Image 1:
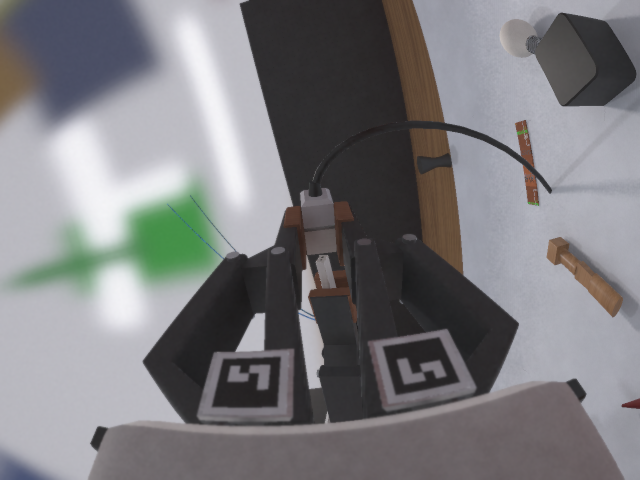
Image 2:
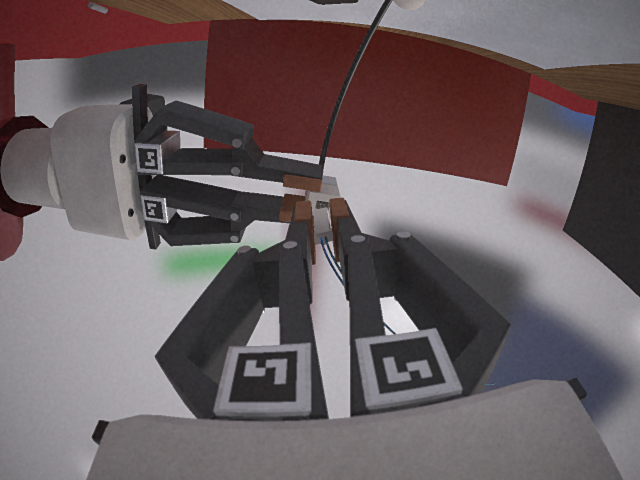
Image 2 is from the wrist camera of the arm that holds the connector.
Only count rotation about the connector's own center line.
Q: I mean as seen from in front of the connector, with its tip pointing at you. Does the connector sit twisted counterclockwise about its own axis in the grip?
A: No

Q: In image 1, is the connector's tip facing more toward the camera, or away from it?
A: Toward

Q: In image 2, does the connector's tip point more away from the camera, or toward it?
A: Away

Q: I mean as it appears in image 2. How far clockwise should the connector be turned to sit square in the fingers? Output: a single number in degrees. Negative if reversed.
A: 8.9
